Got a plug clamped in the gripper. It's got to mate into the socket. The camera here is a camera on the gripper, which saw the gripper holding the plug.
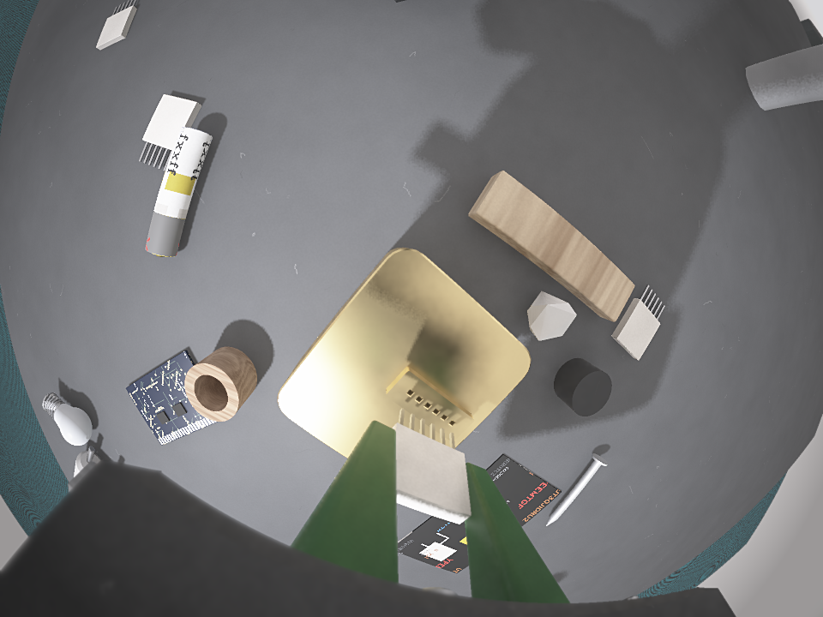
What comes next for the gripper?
Swing the plug's back end 9° right and 7° to the near side, pivoting on its tip. Turn it 10° clockwise, as seen from its back end. Move the plug 2.4 mm right and 2.3 mm to the near side. Then slide it straight in.
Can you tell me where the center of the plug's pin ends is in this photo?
(427, 422)
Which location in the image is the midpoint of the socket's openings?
(431, 408)
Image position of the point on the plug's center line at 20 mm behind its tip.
(427, 471)
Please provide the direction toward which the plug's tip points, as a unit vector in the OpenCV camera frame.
[0.04, -0.34, 0.94]
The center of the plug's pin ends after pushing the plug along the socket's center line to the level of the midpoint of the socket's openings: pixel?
(426, 417)
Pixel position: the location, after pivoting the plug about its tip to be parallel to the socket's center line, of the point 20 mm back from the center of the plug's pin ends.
(437, 462)
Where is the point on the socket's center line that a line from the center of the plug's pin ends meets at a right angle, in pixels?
(433, 414)
